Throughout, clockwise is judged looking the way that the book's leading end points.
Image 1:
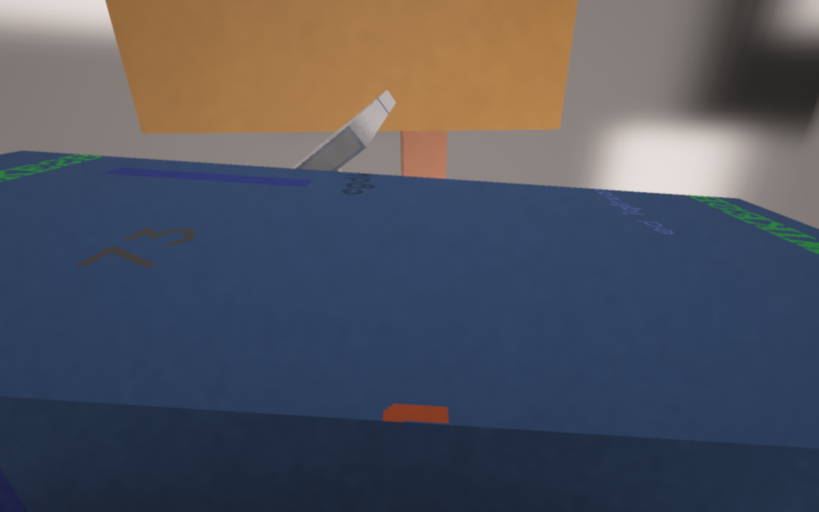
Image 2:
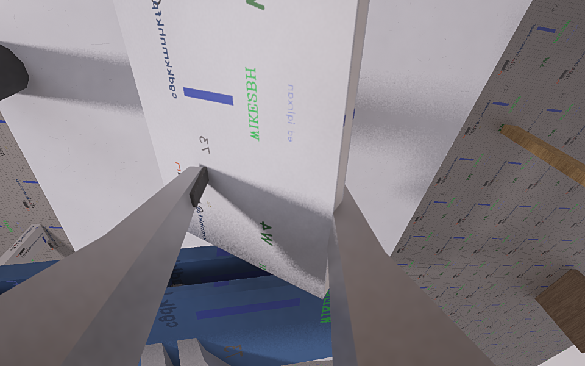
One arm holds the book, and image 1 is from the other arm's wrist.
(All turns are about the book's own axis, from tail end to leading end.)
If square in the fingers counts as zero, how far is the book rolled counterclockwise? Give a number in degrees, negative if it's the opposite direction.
-28
